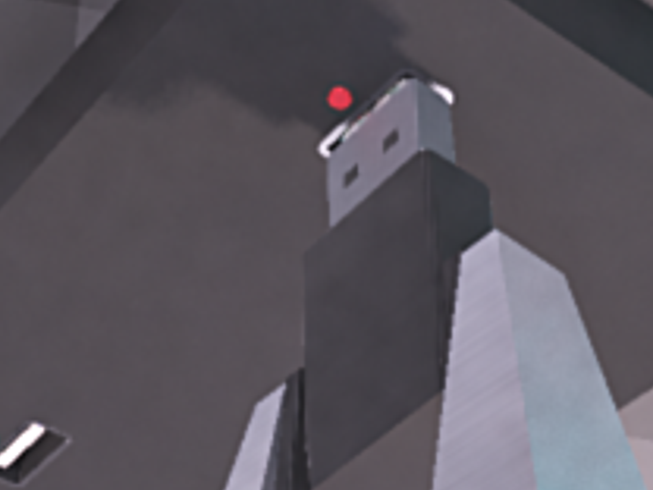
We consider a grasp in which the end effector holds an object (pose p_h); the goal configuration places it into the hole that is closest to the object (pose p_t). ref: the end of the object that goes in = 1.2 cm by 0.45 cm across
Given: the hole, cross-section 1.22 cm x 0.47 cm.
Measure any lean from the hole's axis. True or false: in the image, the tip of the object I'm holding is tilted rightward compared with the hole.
False
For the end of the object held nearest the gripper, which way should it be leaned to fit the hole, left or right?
left
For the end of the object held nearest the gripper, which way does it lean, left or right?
right
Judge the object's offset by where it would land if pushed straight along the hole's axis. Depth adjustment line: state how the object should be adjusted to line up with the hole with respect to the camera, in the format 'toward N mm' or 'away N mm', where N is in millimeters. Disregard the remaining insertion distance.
away 1.3 mm
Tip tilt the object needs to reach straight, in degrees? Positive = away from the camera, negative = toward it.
-2.8°
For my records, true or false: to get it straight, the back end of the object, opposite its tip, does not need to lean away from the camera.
False
